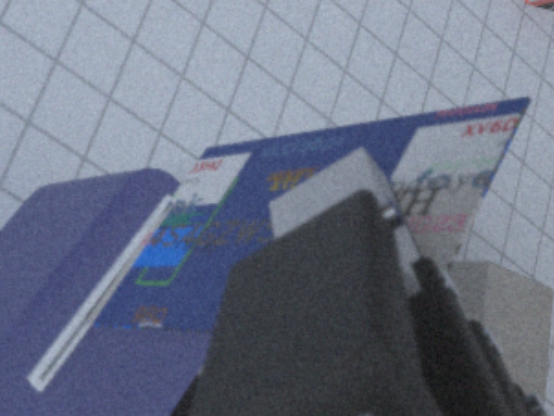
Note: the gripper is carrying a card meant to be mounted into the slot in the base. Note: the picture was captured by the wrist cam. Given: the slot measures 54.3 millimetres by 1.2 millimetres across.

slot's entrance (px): [110, 287]
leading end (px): [150, 231]
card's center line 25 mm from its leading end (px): [223, 226]
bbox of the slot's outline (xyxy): [41, 206, 171, 378]
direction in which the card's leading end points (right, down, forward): [-0.58, 0.14, 0.80]
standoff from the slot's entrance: 8.8 mm
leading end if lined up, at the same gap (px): [132, 287]
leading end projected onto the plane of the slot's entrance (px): [127, 233]
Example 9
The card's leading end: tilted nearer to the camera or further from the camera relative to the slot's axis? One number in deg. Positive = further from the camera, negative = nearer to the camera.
-1
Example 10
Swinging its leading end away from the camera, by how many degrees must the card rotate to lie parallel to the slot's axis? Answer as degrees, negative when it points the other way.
1
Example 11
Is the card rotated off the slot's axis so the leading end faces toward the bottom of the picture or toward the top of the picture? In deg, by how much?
0°
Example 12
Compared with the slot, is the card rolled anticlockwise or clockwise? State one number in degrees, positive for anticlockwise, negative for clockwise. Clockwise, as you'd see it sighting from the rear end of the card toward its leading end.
2
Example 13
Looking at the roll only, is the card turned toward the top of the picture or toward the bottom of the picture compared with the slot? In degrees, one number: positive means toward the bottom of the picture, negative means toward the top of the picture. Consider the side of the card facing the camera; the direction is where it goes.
2
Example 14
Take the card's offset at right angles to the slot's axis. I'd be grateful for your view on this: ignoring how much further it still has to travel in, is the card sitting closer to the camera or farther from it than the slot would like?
farther
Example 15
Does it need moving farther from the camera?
No.
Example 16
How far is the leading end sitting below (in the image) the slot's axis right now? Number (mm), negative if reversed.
-12.4
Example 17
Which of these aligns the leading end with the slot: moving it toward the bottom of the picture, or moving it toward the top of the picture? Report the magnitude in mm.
12.4 mm down
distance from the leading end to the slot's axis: 13.7 mm
